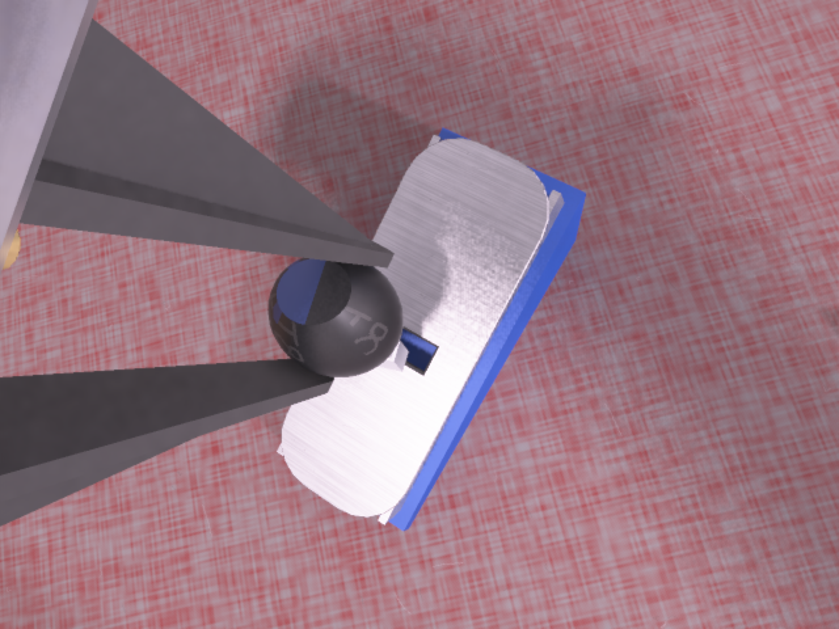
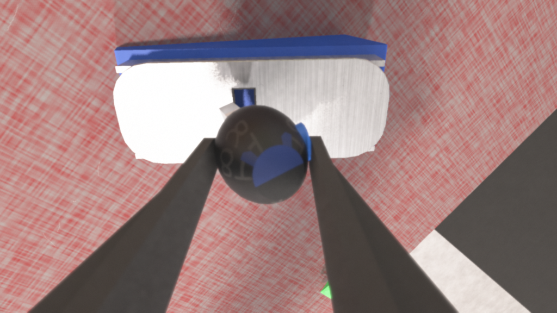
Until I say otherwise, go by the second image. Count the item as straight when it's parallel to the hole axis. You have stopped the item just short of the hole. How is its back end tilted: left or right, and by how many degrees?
Right, 18°

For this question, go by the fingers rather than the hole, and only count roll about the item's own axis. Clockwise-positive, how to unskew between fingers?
+19°

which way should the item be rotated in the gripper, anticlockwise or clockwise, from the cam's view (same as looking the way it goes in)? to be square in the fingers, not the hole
clockwise

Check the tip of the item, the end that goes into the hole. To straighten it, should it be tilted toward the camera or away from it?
Toward the camera

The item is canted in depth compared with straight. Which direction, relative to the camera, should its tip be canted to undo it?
Toward the camera

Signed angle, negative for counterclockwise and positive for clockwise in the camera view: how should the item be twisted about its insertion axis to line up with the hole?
18°

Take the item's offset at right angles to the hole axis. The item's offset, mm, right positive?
-4.4 mm

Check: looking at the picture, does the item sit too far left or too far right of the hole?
Too far left
